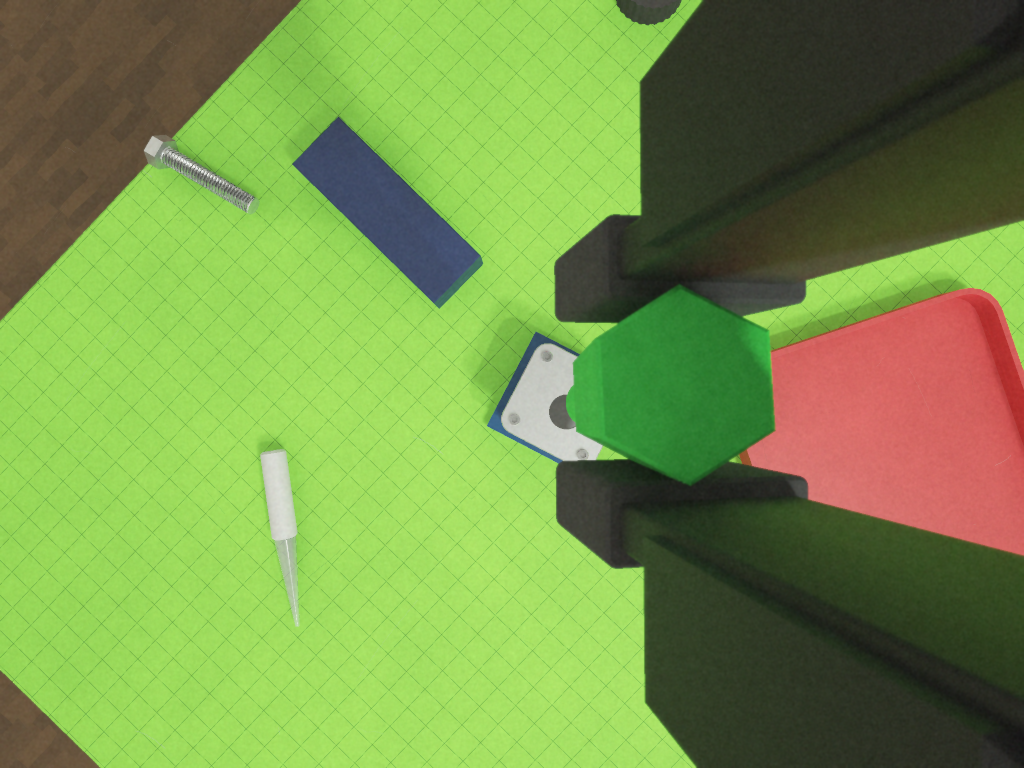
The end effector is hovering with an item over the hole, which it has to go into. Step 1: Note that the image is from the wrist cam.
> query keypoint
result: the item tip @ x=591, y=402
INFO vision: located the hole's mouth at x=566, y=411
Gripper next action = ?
Tilt the item's back end 2.3° toward the bottom of the picture, pivoting on its leading end. Shift the item 0.0050 m toward the bottom of the picture. Then guide it straight in.

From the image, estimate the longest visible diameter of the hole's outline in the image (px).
35 px

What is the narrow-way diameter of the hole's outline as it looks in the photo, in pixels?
35 px

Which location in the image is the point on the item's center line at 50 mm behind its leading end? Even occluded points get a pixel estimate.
x=624, y=396

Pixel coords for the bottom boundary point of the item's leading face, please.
x=591, y=428

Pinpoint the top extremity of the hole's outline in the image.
x=566, y=394

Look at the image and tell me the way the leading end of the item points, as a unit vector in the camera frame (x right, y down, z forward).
[0.02, 0.05, 1.00]

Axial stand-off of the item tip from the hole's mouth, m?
Can't tell exactly when looking along the axis: about 0.0640 to 0.0890 m. A side view would help.

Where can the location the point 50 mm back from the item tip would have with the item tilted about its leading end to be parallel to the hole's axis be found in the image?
x=624, y=408

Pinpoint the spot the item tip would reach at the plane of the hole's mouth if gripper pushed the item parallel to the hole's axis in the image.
x=567, y=398
